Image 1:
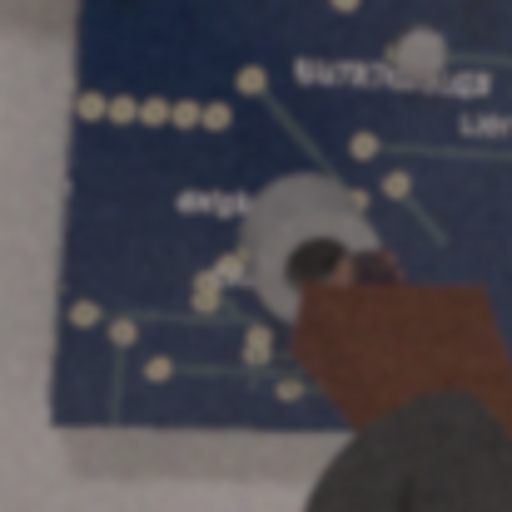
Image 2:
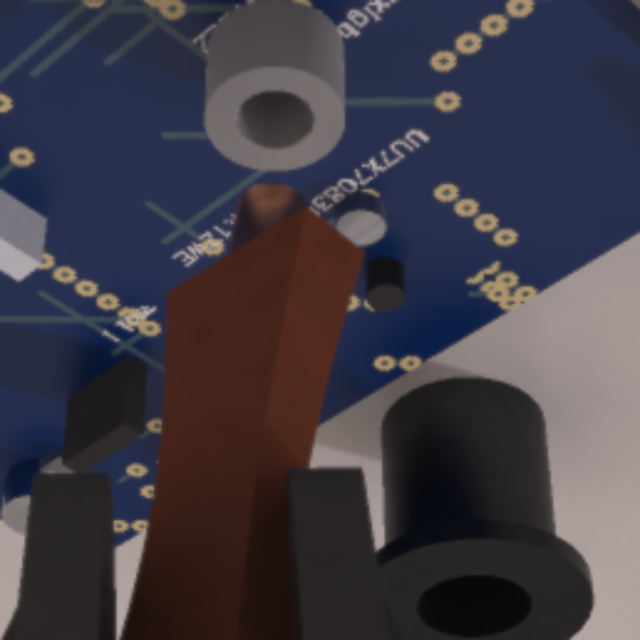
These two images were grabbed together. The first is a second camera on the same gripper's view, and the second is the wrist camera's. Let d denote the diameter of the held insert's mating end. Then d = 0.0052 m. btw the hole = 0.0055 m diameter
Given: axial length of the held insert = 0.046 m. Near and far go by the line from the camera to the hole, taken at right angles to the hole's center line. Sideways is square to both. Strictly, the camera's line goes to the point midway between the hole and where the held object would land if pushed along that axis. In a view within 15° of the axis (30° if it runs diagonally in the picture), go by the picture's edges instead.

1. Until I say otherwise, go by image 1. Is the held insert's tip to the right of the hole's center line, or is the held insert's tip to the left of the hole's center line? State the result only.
Right
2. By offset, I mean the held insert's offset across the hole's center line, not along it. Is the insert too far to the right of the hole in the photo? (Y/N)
Y
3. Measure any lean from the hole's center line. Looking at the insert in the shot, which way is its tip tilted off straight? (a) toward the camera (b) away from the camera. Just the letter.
a
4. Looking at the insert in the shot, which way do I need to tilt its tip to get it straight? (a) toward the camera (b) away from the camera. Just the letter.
b
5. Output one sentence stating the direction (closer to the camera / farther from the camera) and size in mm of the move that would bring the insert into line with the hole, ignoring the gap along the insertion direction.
Move it 0.8 mm farther from the camera.
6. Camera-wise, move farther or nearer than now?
Farther
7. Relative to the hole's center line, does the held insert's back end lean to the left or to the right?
Right
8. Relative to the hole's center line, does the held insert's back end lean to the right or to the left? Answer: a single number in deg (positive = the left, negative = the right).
-2
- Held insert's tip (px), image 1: (365, 277)
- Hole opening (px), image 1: (319, 269)
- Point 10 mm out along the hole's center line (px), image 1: (345, 326)
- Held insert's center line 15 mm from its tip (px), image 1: (425, 383)
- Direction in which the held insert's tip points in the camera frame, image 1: [-0.31, -0.55, 0.78]
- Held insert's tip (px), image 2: (273, 208)
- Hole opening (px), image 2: (274, 120)
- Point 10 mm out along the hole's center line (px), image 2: (273, 222)
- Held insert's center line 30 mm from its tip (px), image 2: (216, 563)
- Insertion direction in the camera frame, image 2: [0.04, -0.78, 0.62]
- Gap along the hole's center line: 5.7 mm
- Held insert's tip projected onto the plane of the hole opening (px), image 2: (274, 150)
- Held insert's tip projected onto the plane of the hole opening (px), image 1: (350, 246)
